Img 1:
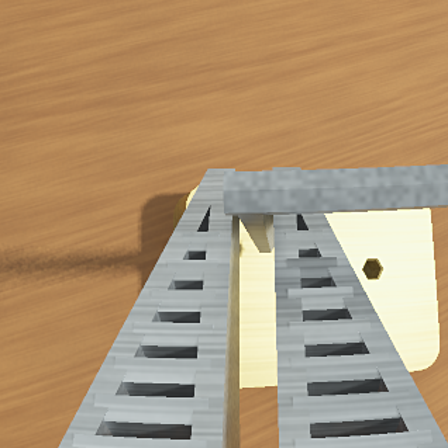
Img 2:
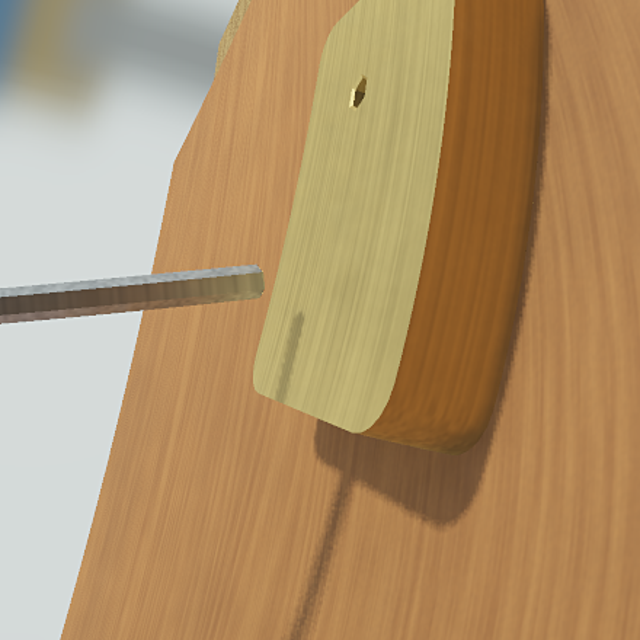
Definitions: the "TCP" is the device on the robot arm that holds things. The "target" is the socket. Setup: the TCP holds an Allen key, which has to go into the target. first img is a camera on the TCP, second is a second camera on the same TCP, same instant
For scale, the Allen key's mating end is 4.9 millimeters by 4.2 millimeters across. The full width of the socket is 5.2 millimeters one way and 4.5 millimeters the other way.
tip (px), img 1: (265, 243)
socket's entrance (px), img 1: (372, 269)
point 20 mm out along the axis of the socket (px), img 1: (417, 261)
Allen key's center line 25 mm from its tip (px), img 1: (262, 234)
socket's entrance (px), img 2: (358, 92)
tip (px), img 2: (259, 281)
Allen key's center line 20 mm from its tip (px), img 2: (123, 294)
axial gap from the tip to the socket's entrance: 7.0 mm
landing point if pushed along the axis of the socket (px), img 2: (303, 293)
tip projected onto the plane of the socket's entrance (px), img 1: (254, 246)
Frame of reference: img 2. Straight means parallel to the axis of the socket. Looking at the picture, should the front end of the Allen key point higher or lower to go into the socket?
lower
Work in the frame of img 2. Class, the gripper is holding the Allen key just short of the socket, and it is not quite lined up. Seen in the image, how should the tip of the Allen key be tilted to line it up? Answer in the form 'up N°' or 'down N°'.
down 19.5°
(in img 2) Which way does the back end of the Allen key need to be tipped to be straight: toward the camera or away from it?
The back end needs to be tipped away from the camera.
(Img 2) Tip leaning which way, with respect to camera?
Away from the camera.
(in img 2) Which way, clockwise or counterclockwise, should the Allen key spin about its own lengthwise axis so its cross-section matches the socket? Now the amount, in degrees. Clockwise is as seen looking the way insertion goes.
0.0°
